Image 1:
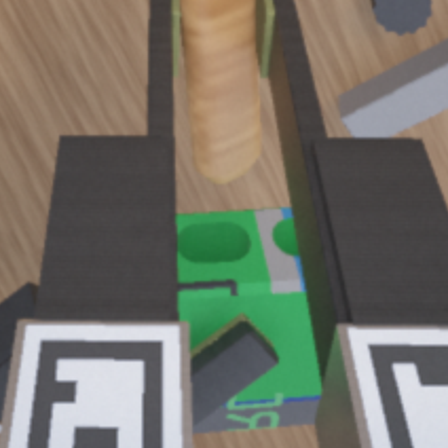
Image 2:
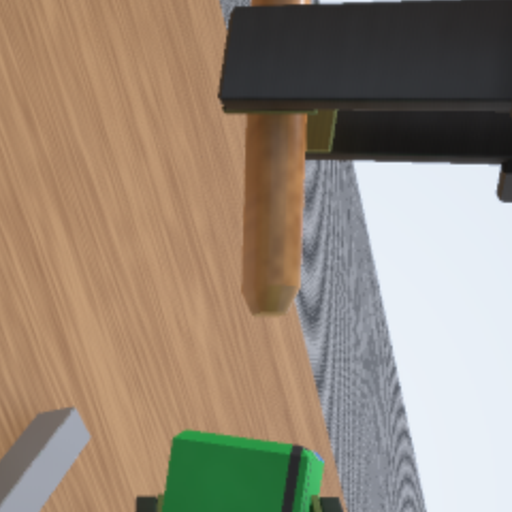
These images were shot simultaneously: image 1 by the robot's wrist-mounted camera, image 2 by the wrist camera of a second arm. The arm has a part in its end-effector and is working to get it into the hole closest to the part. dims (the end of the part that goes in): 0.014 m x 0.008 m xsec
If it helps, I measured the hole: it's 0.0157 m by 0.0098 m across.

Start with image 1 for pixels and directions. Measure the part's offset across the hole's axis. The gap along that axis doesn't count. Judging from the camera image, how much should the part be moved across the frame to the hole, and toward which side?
2 mm toward the left
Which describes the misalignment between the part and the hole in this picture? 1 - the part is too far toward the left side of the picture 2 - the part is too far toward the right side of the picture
2
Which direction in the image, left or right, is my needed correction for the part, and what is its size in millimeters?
Left, 2 mm
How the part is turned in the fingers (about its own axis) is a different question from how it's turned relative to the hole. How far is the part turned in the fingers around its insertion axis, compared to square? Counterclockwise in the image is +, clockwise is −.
29°
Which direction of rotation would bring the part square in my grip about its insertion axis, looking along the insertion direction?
Clockwise
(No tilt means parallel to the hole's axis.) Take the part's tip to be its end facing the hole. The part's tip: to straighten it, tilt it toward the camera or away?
Away, by 5°.
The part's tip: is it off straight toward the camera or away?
Toward, by 5°.
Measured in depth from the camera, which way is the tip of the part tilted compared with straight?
Toward the camera
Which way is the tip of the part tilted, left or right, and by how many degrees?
Right, 7 degrees
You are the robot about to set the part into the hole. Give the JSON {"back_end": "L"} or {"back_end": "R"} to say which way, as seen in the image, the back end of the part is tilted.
{"back_end": "L"}
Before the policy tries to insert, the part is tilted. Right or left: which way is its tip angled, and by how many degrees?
Right, 7 degrees
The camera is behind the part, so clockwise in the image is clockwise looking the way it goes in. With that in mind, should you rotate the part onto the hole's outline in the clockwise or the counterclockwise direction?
Rotate it in the clockwise direction.
